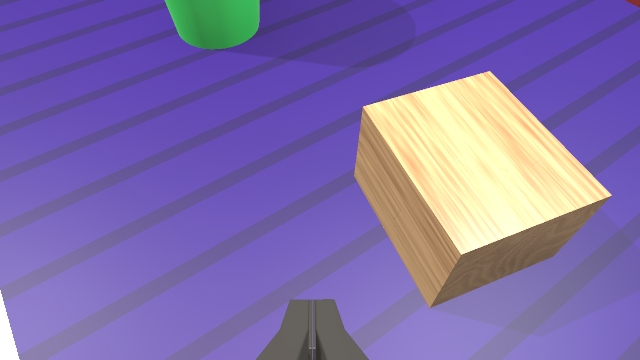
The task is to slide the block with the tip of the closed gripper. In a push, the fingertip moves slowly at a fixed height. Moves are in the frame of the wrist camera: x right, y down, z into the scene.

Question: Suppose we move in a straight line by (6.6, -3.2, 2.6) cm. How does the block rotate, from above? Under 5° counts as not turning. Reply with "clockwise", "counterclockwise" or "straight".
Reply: counterclockwise
